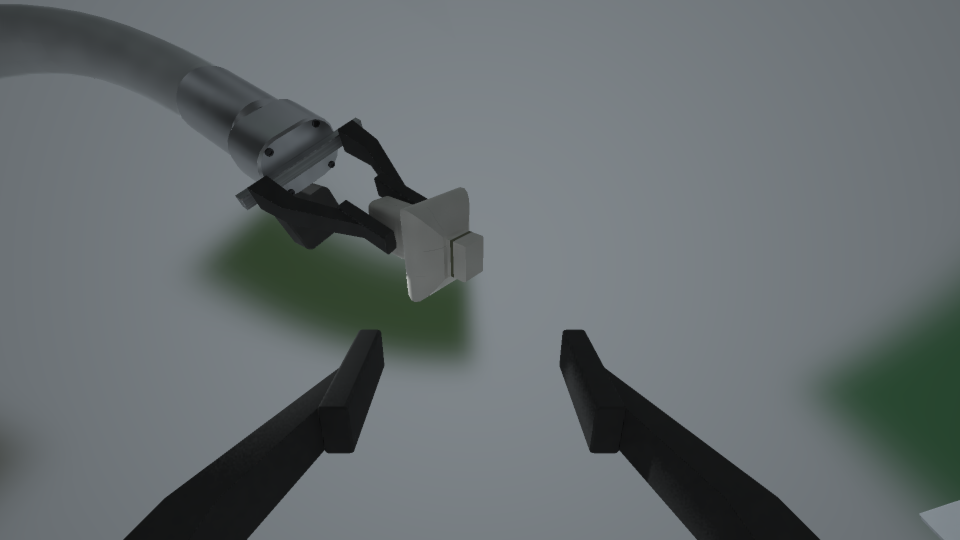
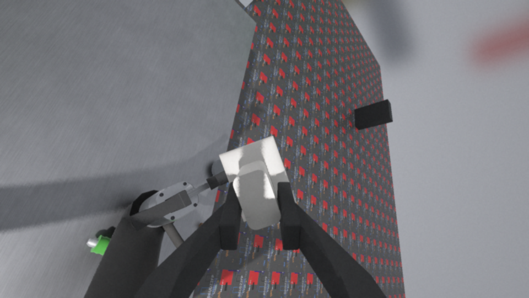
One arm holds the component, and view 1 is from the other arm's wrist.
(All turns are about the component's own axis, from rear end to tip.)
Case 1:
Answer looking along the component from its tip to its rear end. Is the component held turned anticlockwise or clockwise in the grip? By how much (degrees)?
19.7 deg clockwise
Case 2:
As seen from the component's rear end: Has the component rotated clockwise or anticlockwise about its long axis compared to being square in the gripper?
anticlockwise
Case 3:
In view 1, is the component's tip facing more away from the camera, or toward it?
toward
